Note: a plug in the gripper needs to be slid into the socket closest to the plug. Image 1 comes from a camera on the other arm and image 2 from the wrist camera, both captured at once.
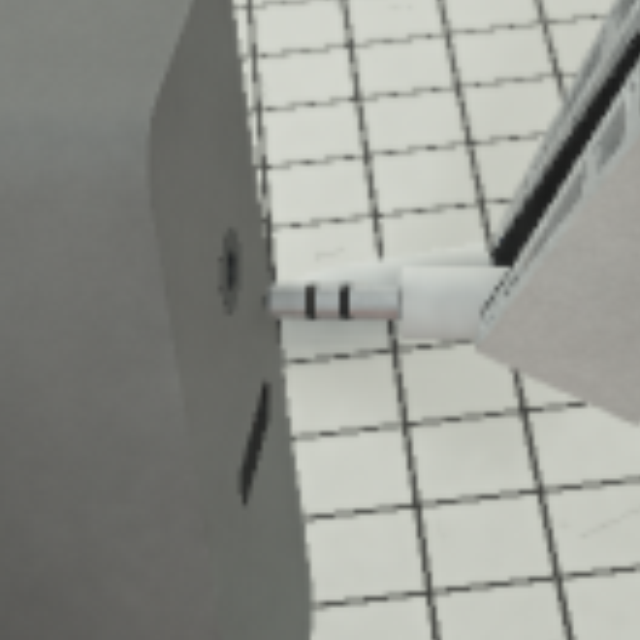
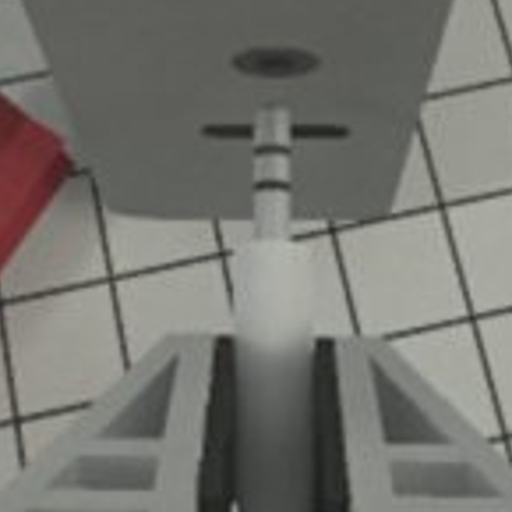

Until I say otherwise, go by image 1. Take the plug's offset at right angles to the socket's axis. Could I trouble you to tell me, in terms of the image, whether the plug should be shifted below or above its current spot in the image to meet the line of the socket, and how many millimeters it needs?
Above, 3.0 mm
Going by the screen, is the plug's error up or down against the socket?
The error is down on the screen.
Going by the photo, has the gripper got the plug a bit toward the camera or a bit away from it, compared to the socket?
A bit away from the camera, 1.8 mm.
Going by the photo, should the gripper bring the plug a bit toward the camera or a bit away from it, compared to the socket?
A bit toward the camera, 1.8 mm.
